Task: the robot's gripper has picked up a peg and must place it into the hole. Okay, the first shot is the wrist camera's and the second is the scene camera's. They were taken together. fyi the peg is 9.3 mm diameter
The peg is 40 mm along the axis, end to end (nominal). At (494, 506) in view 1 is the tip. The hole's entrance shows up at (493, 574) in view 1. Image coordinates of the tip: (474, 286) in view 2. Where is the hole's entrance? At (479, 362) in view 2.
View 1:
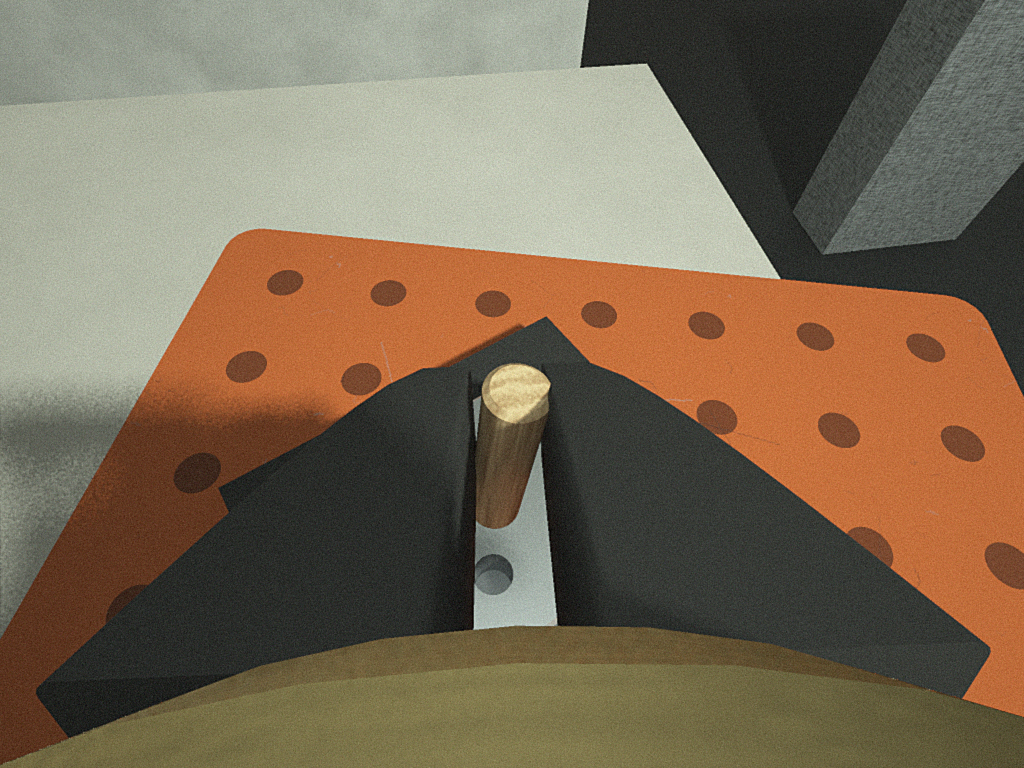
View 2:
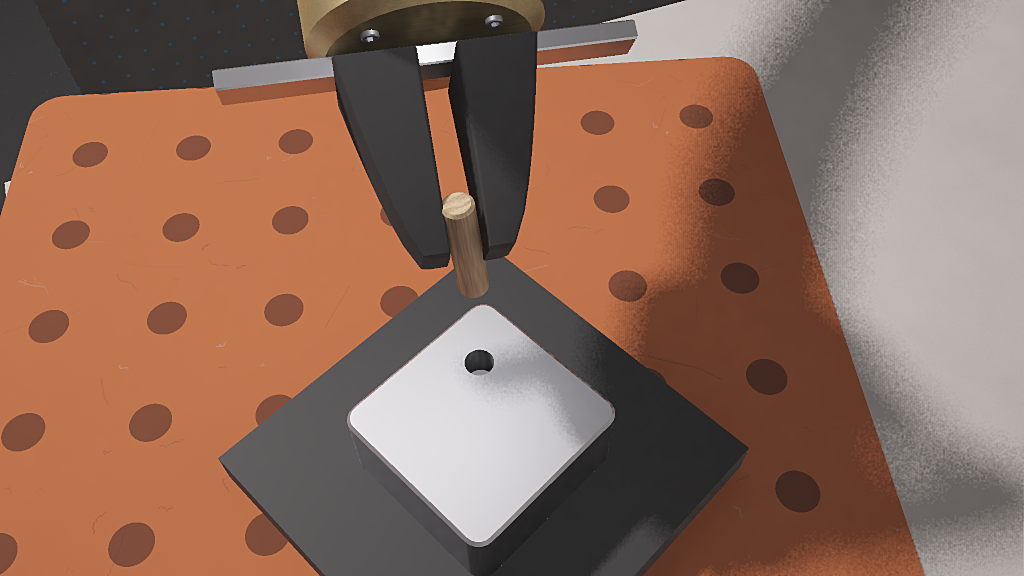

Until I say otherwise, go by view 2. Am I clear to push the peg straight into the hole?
Not yet. Tilt the peg's tail end 4° right, pivoting on its tip. Then guide it straight in.
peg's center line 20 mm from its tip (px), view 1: (504, 457)
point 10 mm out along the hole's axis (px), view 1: (493, 562)
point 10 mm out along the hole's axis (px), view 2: (478, 347)
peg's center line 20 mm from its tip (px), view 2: (466, 247)
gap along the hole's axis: 45 mm
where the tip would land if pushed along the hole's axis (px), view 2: (479, 362)
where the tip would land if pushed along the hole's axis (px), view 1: (493, 574)
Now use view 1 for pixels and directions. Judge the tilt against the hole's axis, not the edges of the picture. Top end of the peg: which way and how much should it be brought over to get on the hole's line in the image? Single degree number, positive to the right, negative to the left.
-4°
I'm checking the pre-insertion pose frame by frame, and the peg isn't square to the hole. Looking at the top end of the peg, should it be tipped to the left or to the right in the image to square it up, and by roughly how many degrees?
To the left, about 4°
